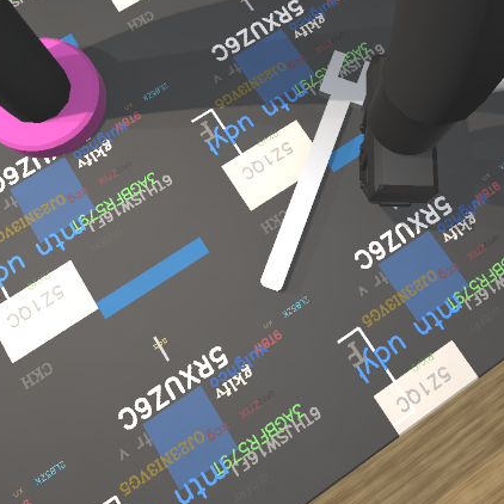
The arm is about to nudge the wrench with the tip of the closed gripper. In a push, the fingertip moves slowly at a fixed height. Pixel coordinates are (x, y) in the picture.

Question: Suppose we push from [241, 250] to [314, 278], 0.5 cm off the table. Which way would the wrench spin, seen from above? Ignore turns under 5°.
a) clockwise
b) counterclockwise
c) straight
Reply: b
